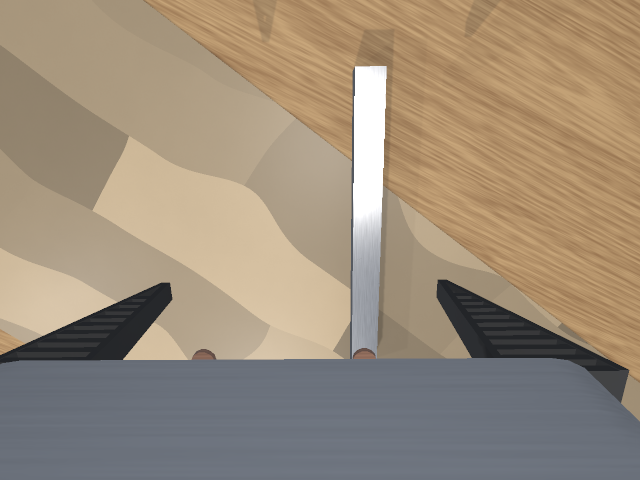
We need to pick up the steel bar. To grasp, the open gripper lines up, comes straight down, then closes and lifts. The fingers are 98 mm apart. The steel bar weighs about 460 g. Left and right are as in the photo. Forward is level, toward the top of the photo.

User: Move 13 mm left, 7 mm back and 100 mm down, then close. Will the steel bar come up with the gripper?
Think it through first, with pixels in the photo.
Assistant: Open fingertips: (214, 233) and (371, 231)
Their height above the table: 4 mm
Way in: a finger hits the steel bar at (380, 244).
Answer: No.

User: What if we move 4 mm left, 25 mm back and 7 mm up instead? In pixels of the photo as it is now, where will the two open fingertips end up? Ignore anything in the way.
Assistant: (160, 359) and (424, 357)

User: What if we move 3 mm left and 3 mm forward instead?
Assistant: (162, 283) and (429, 281)

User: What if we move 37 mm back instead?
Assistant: (181, 376) and (428, 375)

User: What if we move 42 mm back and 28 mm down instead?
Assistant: (204, 346) and (412, 345)
